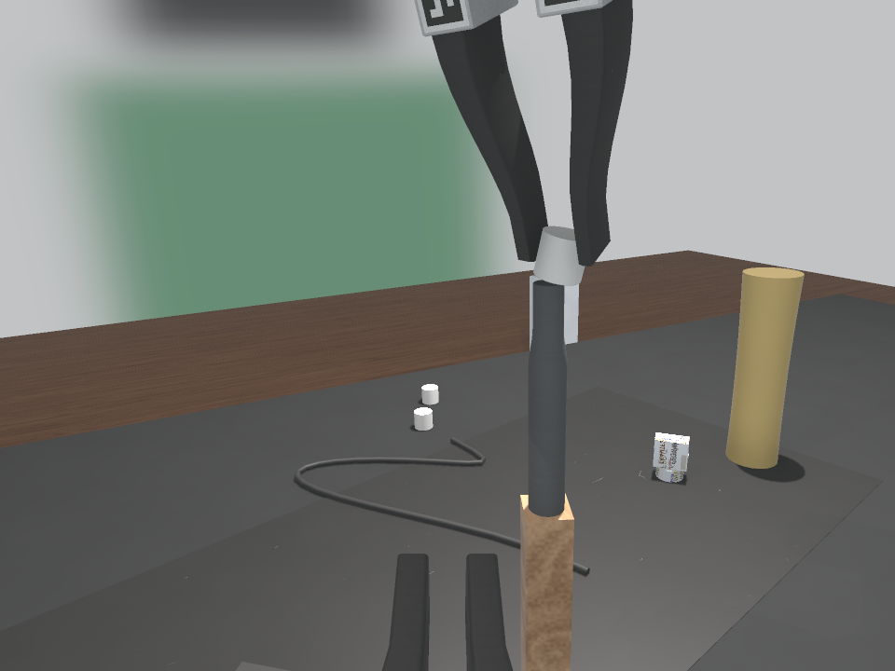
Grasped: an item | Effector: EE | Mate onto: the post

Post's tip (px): (548, 282)
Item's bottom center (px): (556, 277)
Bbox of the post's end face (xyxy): [532, 279, 564, 285]
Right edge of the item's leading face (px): (580, 281)
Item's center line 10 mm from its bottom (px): (563, 249)
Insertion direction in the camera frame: [0.04, 0.96, 0.29]
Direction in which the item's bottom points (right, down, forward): [-0.15, 0.90, 0.42]
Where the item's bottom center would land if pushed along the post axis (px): (556, 283)
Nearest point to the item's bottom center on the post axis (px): (548, 275)

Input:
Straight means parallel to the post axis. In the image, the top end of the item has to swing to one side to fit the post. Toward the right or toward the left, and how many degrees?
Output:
Toward the left, 12°

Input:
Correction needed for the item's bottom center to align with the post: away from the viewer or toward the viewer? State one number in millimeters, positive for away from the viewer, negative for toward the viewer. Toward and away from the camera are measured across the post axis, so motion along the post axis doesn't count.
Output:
2.0

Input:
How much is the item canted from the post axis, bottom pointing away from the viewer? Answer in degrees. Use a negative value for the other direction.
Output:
6

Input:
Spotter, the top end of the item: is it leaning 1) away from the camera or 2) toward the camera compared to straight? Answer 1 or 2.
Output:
2
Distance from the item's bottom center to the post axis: 3.5 mm
